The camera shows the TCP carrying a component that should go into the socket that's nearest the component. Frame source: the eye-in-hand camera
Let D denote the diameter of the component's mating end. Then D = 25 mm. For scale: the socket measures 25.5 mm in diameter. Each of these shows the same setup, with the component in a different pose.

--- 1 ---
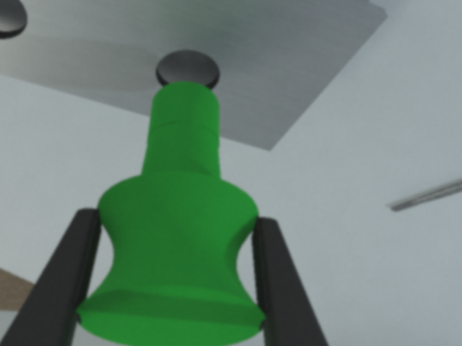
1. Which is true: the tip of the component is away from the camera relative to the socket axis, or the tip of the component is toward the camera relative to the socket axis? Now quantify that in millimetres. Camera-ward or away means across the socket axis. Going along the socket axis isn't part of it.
0.0 mm
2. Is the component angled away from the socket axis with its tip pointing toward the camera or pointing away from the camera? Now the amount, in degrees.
0 deg
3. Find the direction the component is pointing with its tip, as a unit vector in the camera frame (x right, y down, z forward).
[0.01, -0.73, 0.68]

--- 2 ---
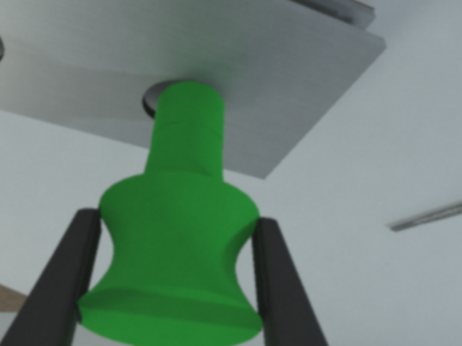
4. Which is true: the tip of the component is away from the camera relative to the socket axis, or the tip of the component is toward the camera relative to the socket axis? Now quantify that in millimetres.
1.4 mm toward
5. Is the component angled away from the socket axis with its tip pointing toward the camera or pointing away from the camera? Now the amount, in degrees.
0 deg
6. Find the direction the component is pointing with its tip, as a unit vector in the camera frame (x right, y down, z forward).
[0.04, -0.73, 0.68]

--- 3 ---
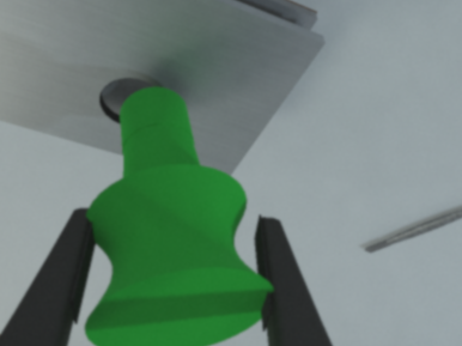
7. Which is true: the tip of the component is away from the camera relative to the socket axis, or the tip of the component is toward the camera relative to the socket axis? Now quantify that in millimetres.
5.0 mm toward
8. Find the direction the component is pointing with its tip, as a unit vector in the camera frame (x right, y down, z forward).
[-0.19, -0.67, 0.71]

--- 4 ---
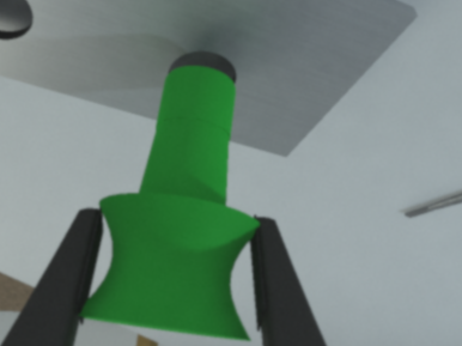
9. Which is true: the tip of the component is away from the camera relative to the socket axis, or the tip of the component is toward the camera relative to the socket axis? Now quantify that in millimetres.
6.2 mm toward
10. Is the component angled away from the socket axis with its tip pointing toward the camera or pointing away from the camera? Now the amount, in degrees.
16 deg toward
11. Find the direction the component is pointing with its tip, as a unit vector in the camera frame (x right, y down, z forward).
[0.12, -0.88, 0.45]
